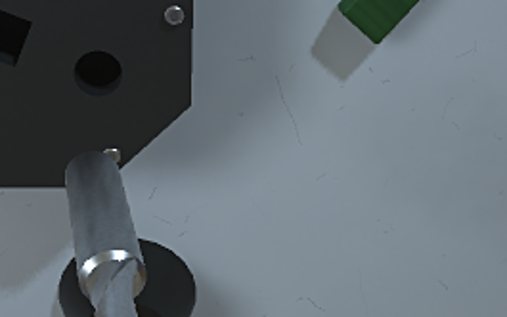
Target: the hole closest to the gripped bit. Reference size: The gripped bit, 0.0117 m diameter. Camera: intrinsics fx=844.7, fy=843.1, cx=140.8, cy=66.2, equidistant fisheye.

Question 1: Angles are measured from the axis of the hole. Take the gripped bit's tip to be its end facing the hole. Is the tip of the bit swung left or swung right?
It's swung left.
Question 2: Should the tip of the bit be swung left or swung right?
It should be swung right.
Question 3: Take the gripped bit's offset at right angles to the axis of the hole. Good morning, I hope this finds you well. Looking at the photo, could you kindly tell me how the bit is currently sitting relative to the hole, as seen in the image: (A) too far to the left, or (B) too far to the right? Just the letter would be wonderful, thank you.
B
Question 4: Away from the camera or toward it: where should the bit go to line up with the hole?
Toward it
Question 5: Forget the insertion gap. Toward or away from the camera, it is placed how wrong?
Too far away from the camera
